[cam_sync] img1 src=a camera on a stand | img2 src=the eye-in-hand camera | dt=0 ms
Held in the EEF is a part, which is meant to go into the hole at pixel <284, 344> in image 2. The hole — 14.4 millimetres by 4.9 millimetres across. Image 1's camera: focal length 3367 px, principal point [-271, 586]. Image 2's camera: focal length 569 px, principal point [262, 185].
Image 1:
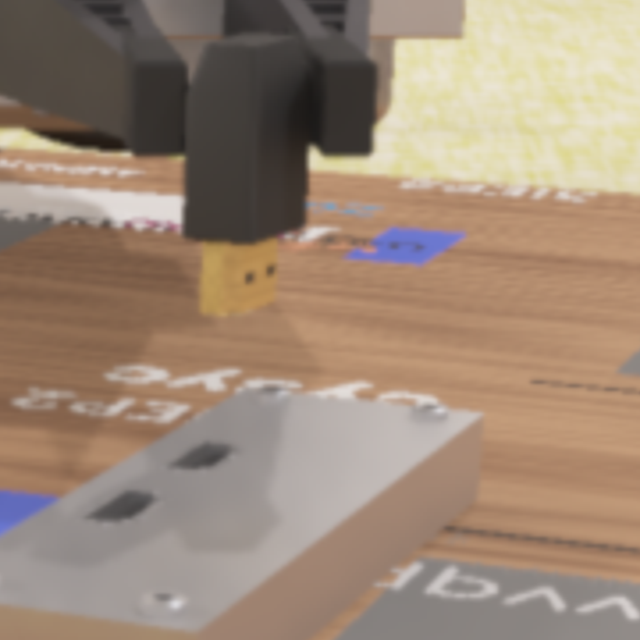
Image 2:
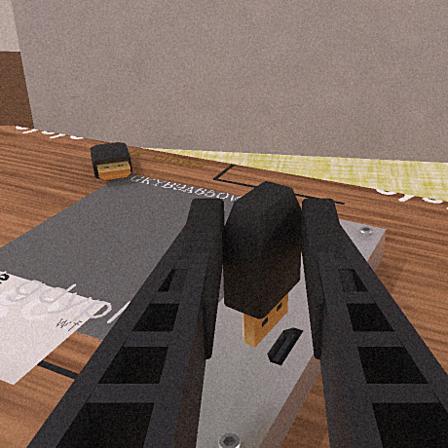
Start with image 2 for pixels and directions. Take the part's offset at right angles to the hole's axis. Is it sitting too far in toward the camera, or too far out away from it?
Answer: Too far in toward the camera
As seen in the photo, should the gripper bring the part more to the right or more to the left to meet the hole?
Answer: It should bring it more to the right.
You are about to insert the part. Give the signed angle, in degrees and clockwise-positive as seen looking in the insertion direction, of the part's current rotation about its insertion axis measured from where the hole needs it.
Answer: +6°
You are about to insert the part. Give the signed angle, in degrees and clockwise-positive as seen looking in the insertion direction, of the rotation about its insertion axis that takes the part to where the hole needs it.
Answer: -6°
